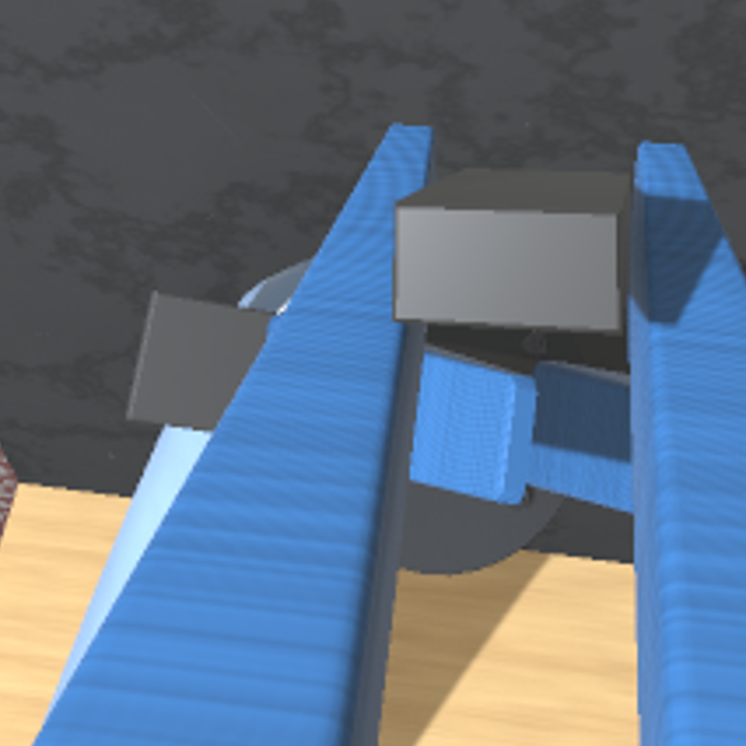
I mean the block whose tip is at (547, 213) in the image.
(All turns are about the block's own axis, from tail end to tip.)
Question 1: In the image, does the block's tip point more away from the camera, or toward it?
Away

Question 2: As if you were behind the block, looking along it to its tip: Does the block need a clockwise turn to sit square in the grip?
Yes

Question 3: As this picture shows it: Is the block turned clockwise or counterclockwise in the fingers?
Counterclockwise

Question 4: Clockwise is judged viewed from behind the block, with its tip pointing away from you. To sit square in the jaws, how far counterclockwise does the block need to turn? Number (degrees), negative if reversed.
-2.8
